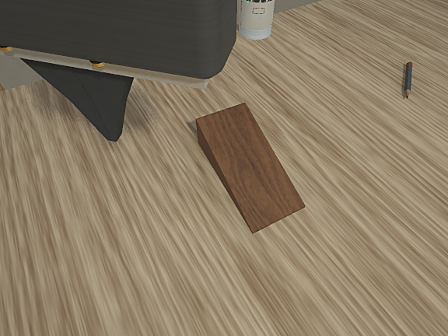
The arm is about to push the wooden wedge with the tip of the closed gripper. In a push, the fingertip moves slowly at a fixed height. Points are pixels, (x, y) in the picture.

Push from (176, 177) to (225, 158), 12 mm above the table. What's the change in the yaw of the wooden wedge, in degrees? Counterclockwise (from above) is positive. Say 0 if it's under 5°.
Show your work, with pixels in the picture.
In the picture, it goes mostly right.
The center of mass is at (239, 153).
The push's line passes through the center of mass.
Pushing right, through the center of mass, slides it with almost no turn.
Answer: 0
